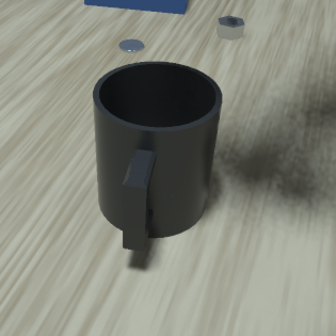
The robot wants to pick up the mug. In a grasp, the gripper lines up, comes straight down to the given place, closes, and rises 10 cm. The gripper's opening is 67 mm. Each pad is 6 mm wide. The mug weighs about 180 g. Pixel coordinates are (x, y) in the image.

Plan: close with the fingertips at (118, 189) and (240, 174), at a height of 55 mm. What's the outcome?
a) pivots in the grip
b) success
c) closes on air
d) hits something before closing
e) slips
b
